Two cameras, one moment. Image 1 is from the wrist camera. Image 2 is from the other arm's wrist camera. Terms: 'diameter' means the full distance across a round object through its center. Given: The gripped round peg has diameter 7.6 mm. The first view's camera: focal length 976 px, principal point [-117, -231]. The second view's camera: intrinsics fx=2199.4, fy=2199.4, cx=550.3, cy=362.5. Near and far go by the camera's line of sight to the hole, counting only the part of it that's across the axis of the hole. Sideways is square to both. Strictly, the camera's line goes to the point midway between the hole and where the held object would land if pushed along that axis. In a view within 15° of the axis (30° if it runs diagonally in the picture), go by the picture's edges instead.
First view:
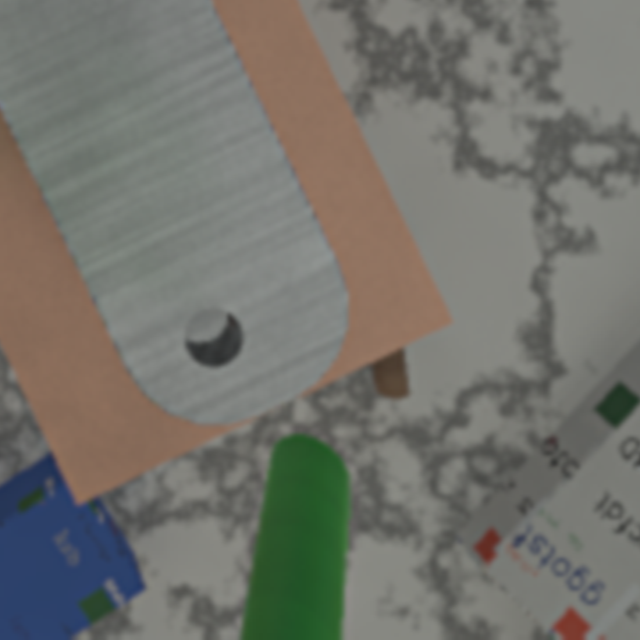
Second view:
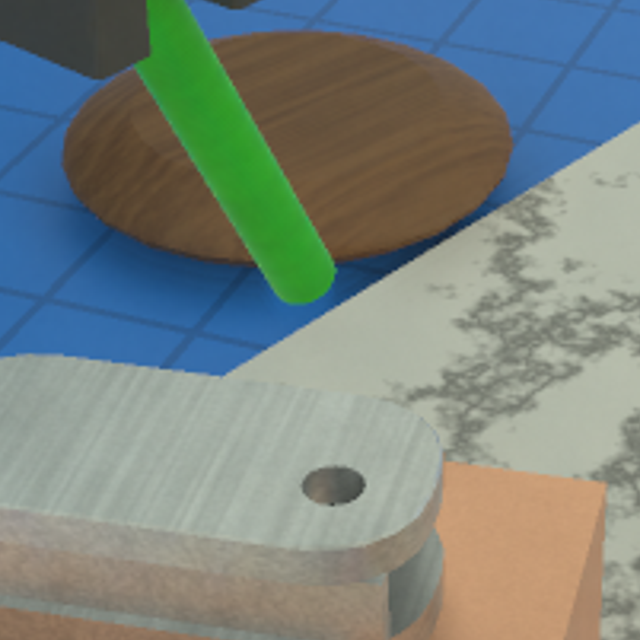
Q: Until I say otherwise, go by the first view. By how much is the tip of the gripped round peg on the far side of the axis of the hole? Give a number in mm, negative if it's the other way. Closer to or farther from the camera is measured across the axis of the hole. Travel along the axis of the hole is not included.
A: -2.7
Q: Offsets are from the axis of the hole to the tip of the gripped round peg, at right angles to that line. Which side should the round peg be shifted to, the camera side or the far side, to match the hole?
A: The far side, 2.7 mm.
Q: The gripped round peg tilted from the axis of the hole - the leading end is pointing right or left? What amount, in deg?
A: Right, 24.6 degrees
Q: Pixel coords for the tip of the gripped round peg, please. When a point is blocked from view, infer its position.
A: [309, 472]
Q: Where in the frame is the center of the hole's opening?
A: [213, 337]
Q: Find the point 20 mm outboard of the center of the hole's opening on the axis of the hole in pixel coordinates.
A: [275, 441]
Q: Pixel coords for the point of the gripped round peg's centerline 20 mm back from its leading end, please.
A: [291, 633]
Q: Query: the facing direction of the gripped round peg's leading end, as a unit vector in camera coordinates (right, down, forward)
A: [0.46, -0.03, 0.89]
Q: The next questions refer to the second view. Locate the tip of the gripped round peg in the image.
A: [303, 276]
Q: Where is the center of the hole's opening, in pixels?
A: [333, 485]
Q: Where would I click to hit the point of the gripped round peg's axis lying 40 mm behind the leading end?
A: [176, 61]
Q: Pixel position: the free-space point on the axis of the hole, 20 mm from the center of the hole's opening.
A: [327, 350]
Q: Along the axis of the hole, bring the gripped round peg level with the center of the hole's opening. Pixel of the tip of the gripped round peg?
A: [314, 476]
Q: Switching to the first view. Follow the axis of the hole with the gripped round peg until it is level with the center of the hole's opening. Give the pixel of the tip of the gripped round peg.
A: [212, 314]
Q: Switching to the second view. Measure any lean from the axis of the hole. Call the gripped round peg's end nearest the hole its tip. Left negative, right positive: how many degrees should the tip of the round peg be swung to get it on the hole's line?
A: -16.6°
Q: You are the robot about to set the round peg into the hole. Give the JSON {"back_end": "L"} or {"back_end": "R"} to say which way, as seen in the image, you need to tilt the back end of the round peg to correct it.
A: {"back_end": "R"}
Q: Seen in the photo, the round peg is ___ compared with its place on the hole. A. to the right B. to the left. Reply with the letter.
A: B
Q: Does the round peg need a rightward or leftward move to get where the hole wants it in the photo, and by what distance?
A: Rightward, 2.3 mm
